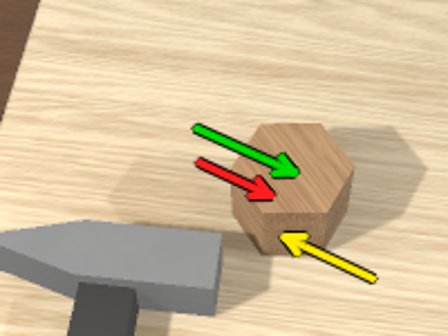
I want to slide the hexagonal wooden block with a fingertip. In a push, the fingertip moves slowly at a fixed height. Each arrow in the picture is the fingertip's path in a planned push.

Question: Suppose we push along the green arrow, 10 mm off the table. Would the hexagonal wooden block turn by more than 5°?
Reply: Yes
